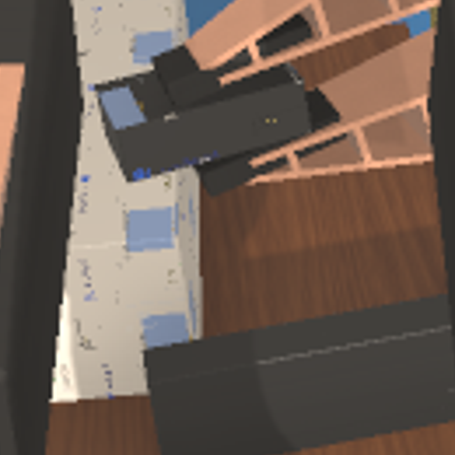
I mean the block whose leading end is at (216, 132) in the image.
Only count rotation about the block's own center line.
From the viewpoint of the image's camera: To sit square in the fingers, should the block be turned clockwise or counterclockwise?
Counterclockwise
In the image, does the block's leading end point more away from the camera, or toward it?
Toward
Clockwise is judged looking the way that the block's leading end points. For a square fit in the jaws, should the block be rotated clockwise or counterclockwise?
Clockwise
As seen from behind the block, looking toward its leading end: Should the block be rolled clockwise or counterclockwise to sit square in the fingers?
Clockwise
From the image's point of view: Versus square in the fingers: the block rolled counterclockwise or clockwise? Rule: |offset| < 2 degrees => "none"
Clockwise
